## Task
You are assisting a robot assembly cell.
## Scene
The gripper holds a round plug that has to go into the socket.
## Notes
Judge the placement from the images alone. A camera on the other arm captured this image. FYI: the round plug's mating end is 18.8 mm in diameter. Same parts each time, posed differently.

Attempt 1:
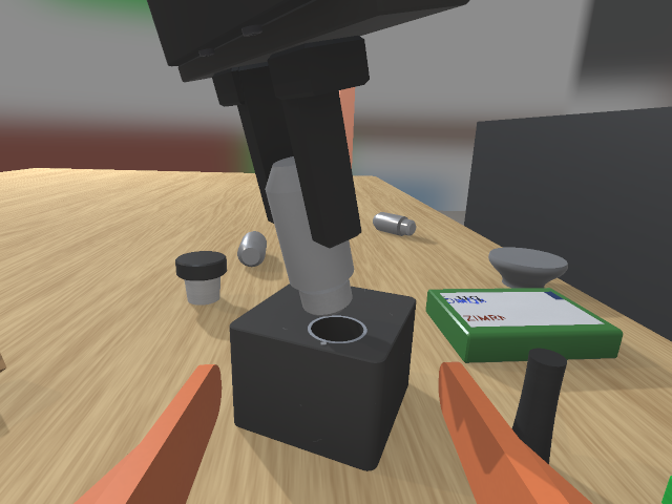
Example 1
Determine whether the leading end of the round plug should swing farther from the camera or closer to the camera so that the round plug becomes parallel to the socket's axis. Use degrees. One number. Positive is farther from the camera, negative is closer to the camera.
-8

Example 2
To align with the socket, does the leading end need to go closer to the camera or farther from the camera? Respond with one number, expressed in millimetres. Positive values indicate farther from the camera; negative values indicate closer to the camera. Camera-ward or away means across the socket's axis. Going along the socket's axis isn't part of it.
-4

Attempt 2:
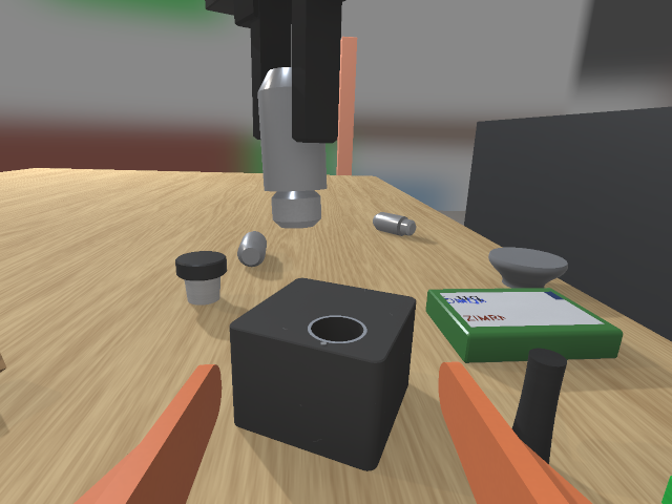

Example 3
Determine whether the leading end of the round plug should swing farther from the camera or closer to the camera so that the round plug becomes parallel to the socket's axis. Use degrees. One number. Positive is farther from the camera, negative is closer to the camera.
4

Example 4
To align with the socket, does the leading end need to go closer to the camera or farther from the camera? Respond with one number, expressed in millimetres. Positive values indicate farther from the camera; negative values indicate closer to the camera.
-18

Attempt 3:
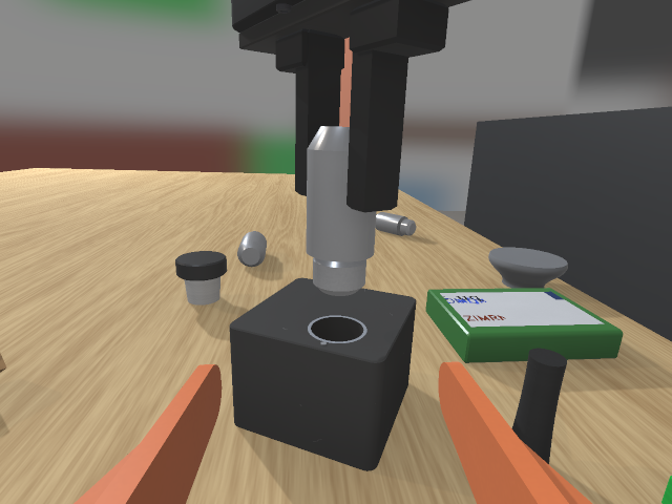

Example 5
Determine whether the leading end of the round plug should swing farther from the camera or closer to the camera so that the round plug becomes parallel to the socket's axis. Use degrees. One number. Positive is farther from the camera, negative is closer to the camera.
0

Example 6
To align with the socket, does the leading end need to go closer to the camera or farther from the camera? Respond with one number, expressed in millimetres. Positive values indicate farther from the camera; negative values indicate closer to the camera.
0

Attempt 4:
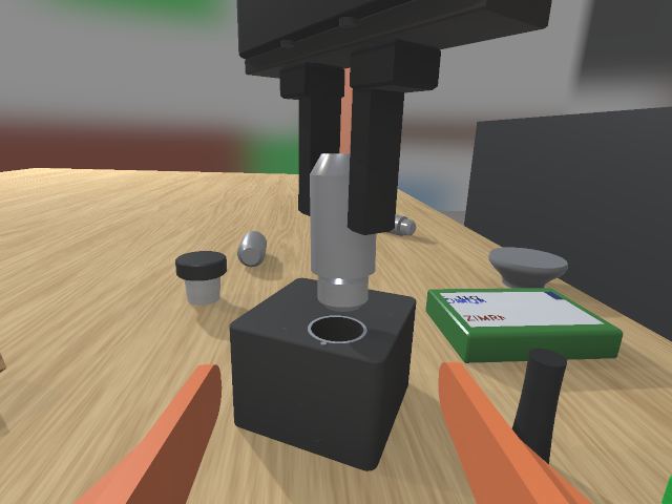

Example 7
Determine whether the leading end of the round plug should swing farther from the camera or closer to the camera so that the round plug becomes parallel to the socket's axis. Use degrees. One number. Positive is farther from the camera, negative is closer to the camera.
3

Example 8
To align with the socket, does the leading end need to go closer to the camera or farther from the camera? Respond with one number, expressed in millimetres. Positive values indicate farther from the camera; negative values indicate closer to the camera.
-5

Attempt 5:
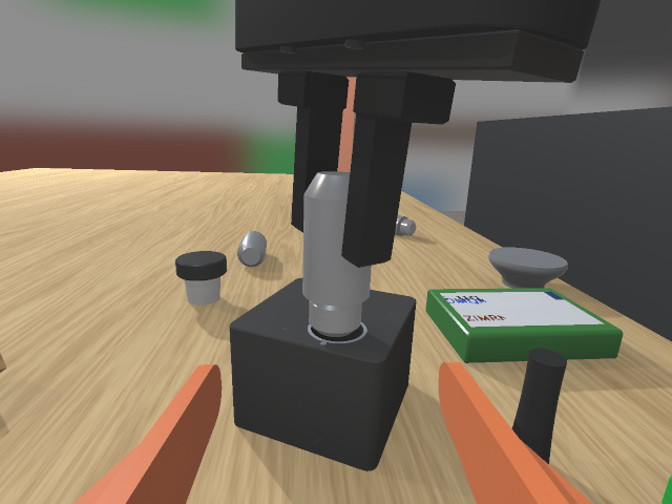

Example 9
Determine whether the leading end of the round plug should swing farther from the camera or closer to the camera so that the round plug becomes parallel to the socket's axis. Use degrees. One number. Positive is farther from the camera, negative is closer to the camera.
0

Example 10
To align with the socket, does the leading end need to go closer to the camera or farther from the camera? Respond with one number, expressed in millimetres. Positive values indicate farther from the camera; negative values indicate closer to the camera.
2

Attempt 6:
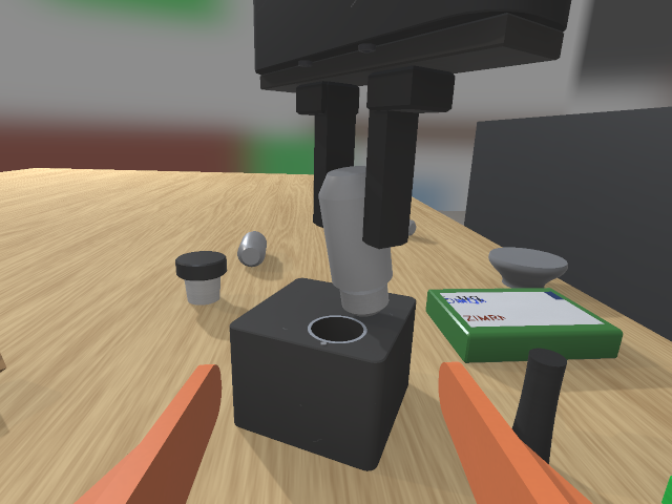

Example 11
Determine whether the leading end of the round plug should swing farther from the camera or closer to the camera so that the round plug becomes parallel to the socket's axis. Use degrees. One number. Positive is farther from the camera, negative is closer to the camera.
-7

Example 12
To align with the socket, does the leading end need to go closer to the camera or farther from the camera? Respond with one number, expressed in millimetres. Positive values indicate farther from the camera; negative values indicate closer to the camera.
-14

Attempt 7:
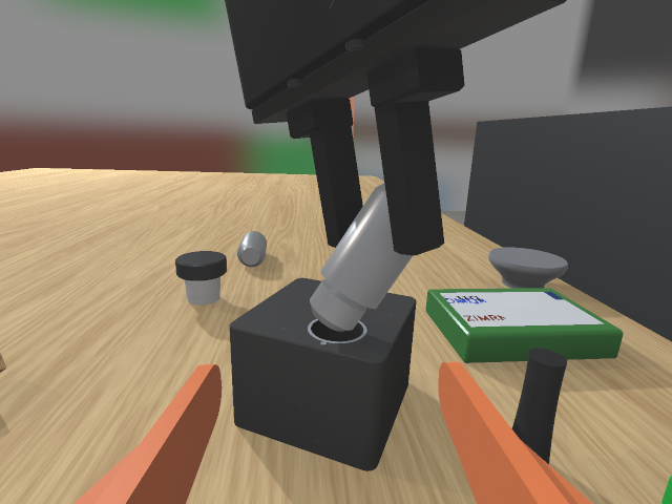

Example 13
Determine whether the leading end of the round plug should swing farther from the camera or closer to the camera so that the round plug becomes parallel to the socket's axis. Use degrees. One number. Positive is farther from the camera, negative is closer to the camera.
5

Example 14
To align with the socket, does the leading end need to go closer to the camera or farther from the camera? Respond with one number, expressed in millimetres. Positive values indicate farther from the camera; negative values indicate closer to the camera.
3

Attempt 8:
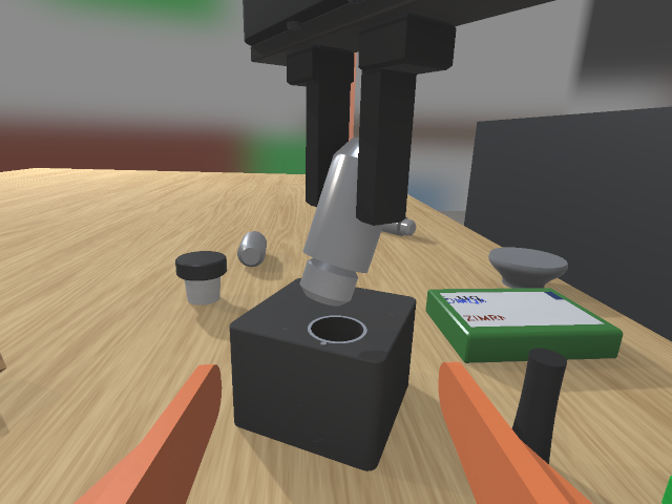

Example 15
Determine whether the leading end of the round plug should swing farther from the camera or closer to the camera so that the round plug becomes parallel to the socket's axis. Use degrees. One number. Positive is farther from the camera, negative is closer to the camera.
11

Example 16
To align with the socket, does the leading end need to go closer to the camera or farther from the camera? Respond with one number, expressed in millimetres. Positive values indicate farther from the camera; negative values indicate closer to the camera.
4
